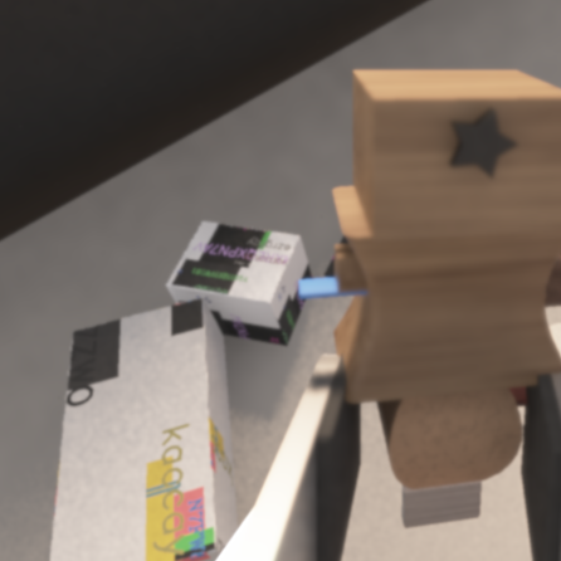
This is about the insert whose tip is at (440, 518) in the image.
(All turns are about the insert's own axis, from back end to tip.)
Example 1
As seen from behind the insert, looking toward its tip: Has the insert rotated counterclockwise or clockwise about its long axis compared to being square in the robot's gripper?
Counterclockwise

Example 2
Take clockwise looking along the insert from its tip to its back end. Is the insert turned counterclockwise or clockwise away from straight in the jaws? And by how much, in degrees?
Clockwise, 14°

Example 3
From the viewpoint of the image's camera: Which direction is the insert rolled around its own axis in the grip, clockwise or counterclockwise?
Counterclockwise

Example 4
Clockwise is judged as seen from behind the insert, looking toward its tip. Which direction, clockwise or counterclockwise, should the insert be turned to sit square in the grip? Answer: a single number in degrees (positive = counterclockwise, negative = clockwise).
-14

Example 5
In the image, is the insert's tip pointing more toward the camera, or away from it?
Away
